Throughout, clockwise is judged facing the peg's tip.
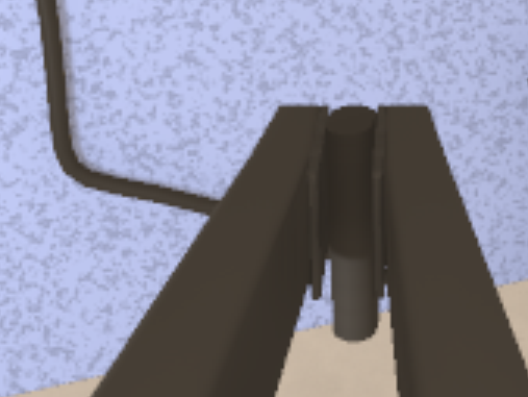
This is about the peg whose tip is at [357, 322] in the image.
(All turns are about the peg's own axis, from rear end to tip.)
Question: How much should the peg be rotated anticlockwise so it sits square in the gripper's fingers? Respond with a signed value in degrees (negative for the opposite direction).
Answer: -8
